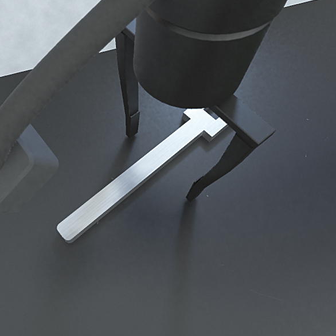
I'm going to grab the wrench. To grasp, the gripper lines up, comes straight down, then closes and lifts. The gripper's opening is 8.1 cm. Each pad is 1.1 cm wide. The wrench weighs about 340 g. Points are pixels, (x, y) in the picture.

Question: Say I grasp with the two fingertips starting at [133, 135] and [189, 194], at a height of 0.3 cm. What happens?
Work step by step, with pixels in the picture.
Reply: Way in: clear.
The fingers overlap it by 0.7 cm from their tips.
Width at the pads: 1.7 cm
Once gripped, the pads press on it head-on.
Weight: about 340 g
Center of mass: [157, 158], 0.1 cm horizontally from the middle of where it's gripped
The pads can hold that.
Answer: It's held firmly, and lifts cleanly.
